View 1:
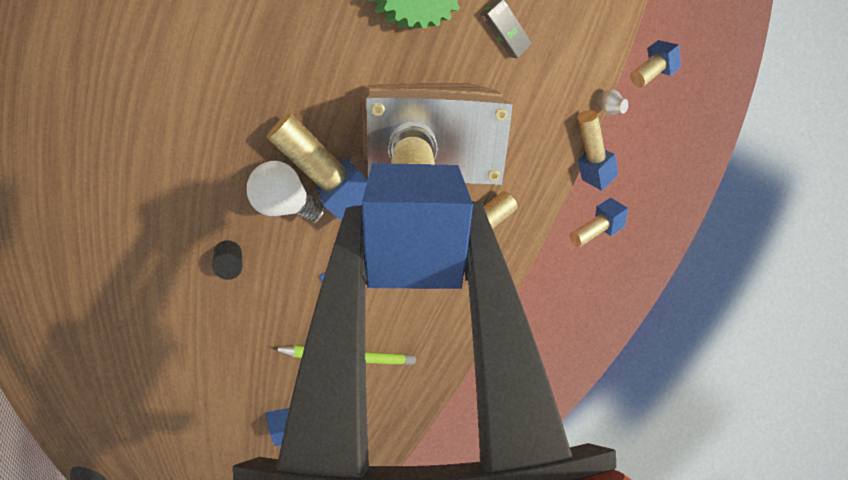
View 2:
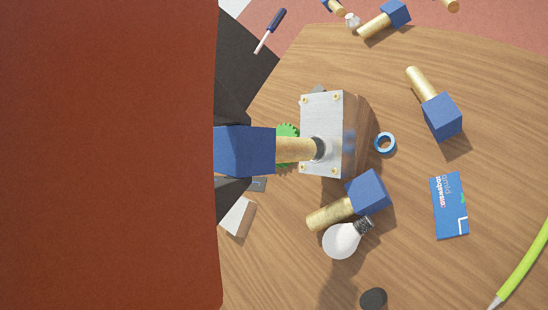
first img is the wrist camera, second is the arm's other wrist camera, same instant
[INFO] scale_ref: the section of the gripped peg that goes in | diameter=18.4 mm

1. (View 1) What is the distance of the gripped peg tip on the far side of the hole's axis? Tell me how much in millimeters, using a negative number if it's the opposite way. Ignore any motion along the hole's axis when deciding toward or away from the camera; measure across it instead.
-0.1
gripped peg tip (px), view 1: (412, 156)
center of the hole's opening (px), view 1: (412, 149)
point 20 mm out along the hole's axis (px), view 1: (413, 164)
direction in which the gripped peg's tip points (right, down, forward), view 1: [-0.04, -0.54, 0.84]
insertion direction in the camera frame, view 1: [-0.04, -0.54, 0.84]
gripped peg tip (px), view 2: (307, 149)
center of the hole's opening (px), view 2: (314, 148)
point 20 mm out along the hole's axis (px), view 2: (298, 149)
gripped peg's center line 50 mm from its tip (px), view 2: (258, 149)
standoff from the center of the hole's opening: 9.6 mm
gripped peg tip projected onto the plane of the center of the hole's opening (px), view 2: (314, 149)
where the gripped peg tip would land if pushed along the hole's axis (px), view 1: (412, 149)
